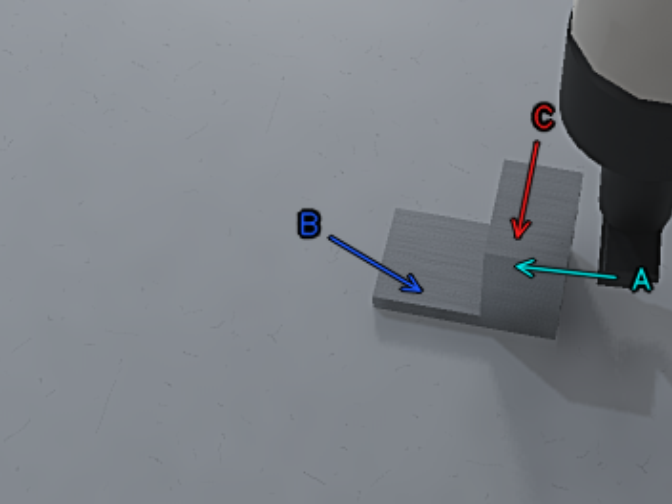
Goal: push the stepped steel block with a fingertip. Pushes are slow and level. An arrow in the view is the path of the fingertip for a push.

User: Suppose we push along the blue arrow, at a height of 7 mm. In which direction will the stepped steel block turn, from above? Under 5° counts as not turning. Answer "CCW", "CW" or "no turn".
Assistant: CCW
